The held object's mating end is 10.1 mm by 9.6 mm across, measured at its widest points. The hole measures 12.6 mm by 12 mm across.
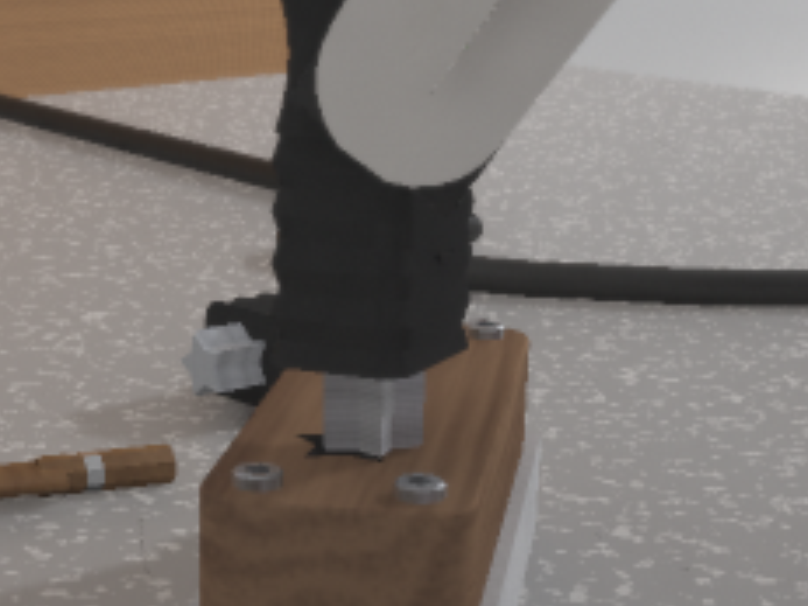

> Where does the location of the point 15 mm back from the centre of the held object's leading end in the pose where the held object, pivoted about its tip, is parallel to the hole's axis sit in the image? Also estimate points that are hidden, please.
(374, 295)
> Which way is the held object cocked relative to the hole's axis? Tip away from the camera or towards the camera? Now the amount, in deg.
2.0° towards
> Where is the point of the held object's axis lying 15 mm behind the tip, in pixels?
(373, 294)
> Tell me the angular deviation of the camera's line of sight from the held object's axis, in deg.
75.2
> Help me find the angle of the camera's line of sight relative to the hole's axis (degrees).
73.2
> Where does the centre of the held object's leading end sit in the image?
(369, 444)
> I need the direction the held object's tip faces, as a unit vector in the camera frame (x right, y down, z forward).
[-0.02, 0.94, 0.34]
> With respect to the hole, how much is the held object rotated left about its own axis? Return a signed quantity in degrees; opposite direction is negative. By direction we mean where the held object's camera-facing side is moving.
15.6
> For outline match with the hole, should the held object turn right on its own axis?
yes
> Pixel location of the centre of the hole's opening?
(351, 444)
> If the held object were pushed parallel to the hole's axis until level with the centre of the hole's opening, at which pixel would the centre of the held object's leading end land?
(369, 447)
